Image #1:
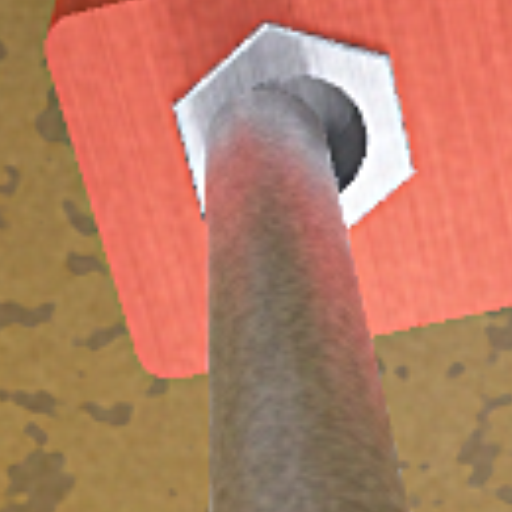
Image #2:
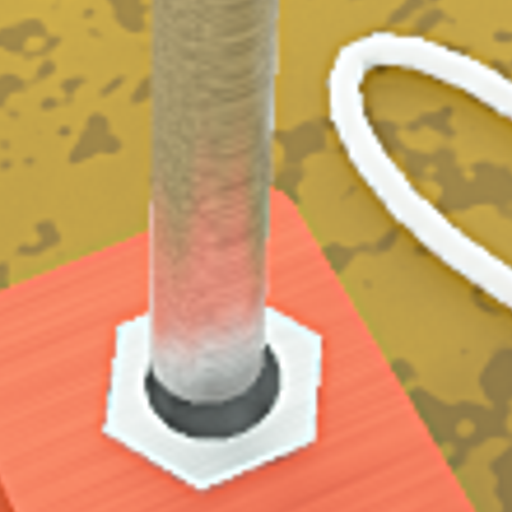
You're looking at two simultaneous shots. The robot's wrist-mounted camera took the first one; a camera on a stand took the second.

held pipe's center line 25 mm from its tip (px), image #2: (209, 218)
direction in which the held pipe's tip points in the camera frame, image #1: [0.00, -0.35, 0.94]
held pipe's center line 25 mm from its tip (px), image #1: (275, 231)
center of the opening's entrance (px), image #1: (294, 142)
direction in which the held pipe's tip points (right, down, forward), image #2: [-0.02, 0.77, 0.64]
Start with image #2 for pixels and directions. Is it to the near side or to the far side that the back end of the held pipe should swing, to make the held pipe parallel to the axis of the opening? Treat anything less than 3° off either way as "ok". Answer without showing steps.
ok
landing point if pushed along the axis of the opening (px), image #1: (265, 144)
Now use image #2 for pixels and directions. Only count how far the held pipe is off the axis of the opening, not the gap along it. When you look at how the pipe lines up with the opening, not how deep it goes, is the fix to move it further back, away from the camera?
No
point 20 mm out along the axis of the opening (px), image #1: (305, 221)
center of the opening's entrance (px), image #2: (213, 380)
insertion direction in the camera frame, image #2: [0.05, 0.76, 0.64]
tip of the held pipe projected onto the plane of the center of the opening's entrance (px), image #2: (206, 357)
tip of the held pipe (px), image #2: (206, 354)
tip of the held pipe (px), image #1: (265, 146)
